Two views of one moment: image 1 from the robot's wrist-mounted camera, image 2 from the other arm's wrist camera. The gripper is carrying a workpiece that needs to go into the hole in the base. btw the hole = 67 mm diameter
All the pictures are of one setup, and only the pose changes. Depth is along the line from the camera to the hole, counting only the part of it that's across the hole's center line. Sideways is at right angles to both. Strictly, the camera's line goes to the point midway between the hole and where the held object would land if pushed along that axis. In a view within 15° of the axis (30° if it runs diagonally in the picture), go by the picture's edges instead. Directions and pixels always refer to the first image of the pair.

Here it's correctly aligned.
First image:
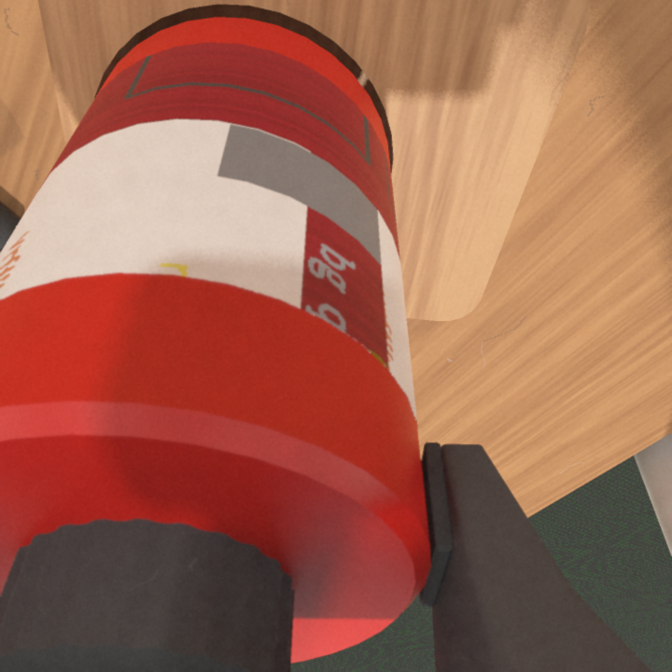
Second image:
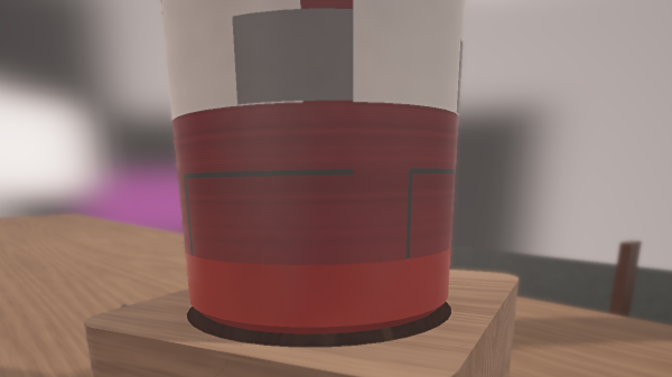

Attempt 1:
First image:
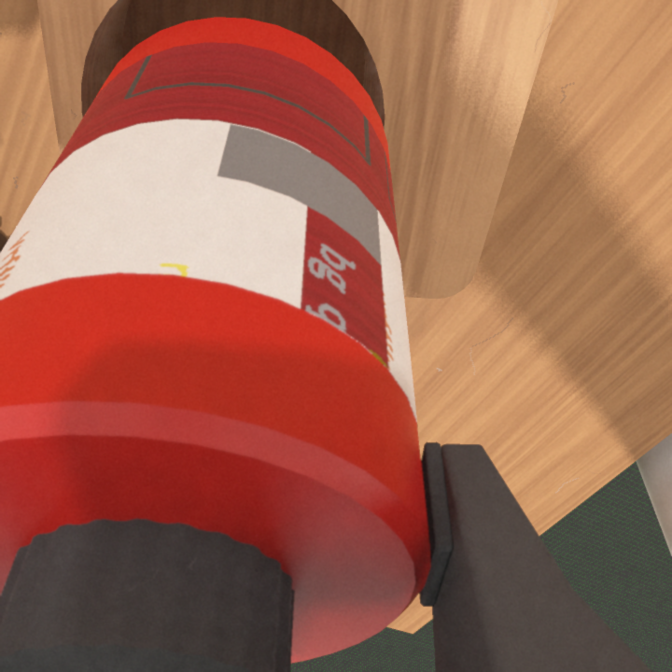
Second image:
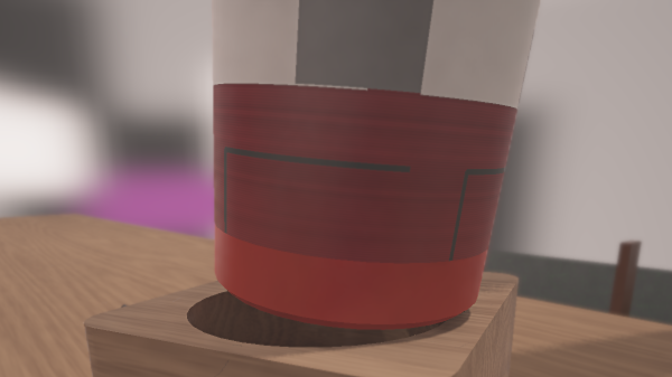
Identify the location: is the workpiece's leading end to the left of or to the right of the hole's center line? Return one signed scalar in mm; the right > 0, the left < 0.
+2.8

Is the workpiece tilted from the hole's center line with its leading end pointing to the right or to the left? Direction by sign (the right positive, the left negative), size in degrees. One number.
+2

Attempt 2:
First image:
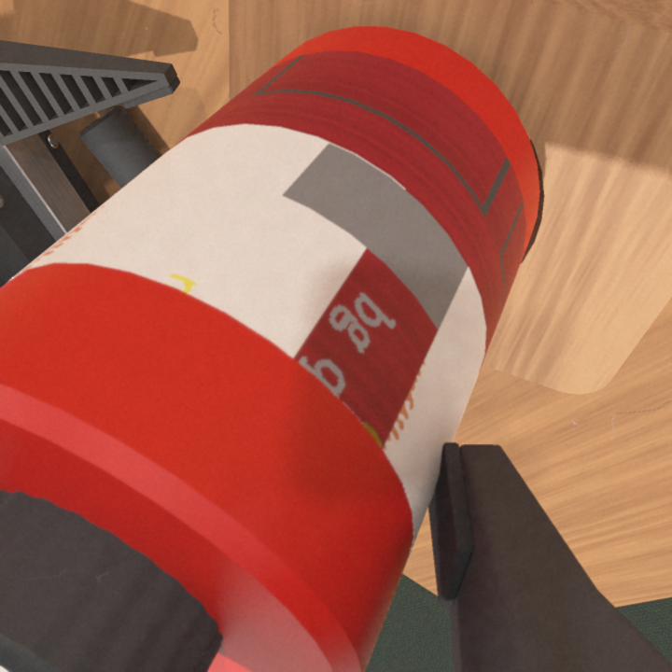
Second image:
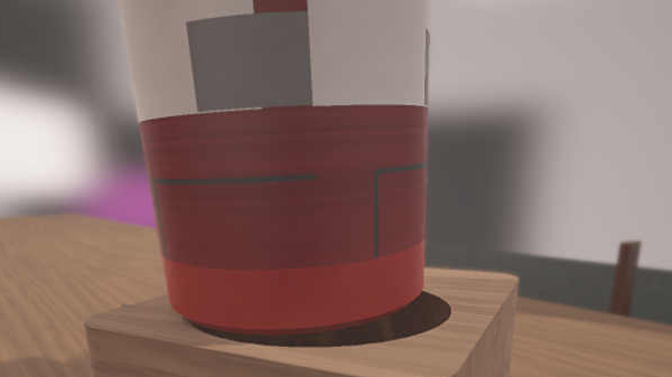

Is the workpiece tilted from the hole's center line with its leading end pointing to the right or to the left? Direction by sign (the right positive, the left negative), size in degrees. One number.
+4

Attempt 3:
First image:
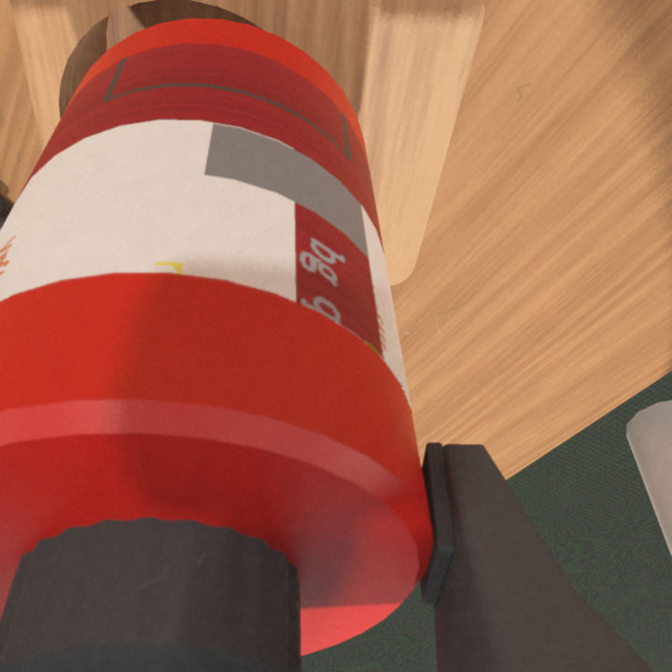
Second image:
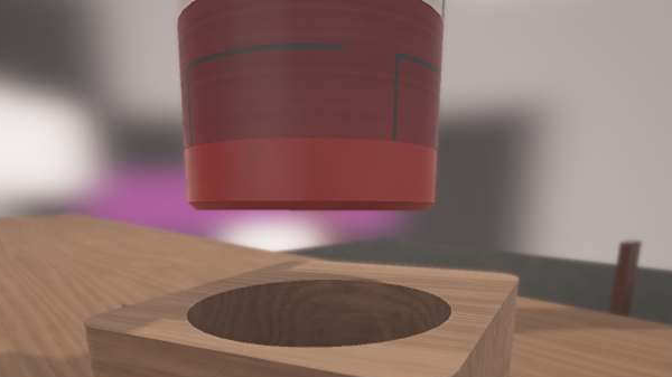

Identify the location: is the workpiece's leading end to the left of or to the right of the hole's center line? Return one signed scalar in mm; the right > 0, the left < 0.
+7.6

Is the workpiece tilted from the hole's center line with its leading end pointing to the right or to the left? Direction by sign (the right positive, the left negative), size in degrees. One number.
-3

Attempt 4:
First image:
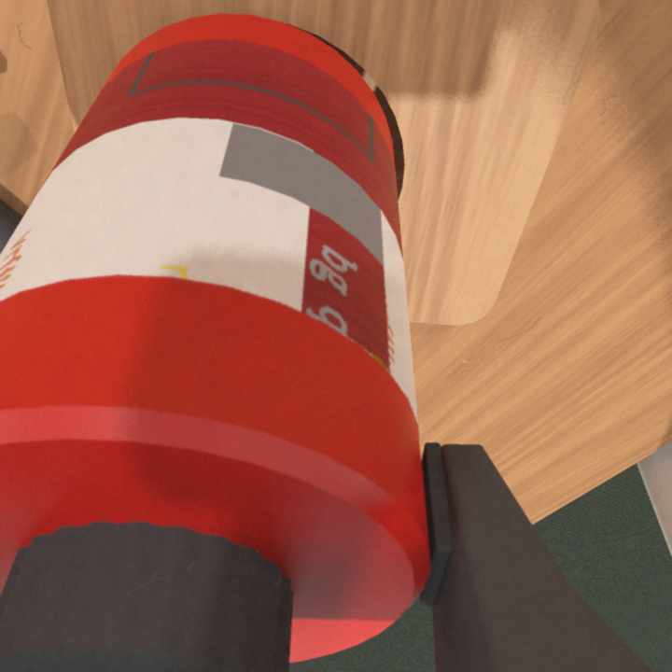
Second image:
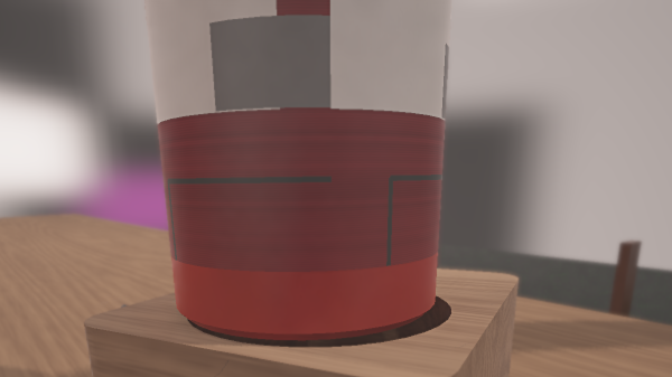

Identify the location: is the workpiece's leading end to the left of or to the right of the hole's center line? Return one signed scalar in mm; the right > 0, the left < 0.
-2.3

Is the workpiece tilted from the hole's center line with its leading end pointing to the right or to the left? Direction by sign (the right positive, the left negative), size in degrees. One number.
0

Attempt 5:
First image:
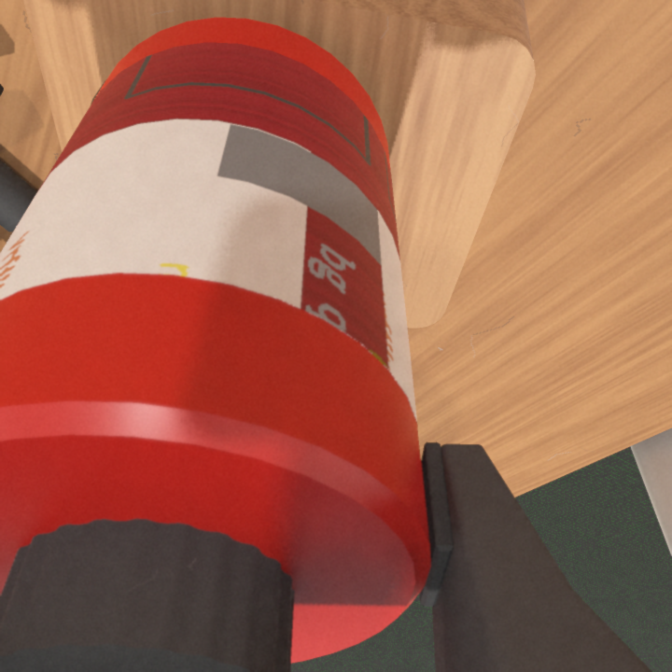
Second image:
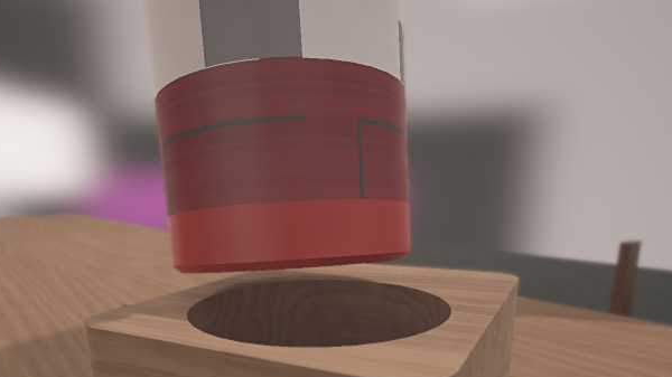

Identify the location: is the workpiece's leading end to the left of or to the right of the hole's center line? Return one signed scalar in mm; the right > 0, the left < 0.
+3.8

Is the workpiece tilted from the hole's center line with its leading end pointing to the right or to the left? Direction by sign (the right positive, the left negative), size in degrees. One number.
-4
